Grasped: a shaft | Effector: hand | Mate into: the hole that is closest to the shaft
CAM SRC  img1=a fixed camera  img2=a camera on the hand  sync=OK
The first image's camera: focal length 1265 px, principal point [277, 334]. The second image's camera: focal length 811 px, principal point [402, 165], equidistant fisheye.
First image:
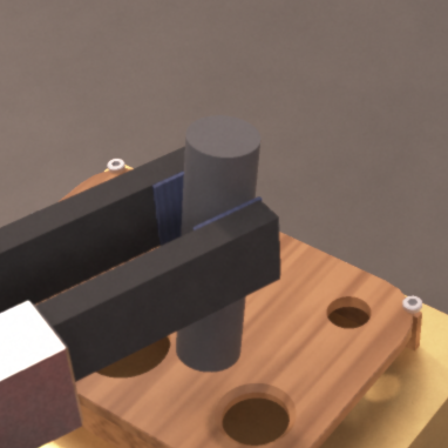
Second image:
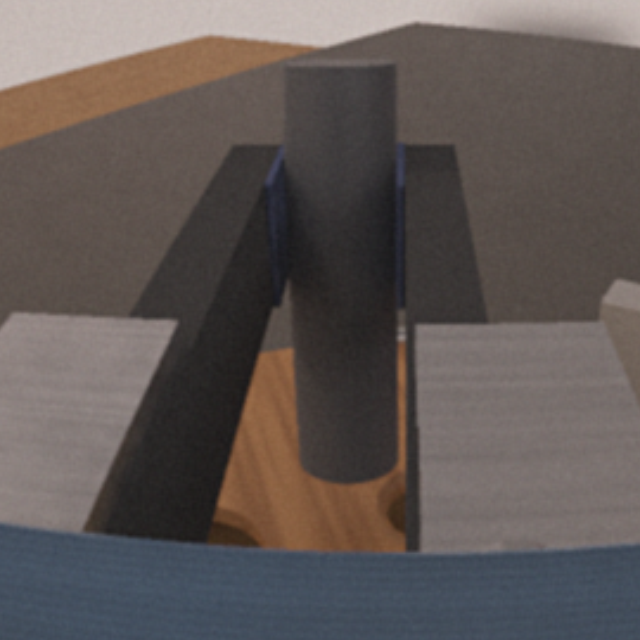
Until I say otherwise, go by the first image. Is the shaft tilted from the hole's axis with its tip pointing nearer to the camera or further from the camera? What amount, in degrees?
nearer, 4°
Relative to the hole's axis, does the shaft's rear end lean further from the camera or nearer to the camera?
further
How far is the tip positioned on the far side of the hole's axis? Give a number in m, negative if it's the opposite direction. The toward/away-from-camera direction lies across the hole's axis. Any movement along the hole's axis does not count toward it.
+0.013
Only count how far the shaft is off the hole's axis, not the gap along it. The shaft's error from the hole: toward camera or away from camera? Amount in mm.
Away from camera, 13 mm.
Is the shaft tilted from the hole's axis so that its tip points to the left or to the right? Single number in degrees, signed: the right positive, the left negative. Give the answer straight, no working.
-7
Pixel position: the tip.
[208, 349]
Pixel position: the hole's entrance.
[255, 414]
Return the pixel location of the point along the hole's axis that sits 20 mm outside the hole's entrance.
[252, 370]
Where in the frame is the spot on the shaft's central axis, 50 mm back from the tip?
[217, 215]
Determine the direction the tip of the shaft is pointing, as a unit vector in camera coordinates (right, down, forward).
[-0.09, 0.74, 0.67]
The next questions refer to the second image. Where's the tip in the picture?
[349, 457]
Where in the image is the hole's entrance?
[435, 501]
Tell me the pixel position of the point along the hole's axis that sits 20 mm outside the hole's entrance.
[437, 428]
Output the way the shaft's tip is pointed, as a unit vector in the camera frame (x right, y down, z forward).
[0.00, 0.98, 0.20]
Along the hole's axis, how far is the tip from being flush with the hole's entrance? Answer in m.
0.016 m
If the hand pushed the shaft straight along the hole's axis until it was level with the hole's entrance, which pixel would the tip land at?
[352, 516]
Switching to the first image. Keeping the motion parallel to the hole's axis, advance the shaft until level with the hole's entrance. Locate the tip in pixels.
[211, 385]
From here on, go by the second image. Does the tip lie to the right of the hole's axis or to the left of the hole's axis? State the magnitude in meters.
left, 0.017 m
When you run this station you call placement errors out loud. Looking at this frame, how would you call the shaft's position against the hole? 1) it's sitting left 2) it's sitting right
1
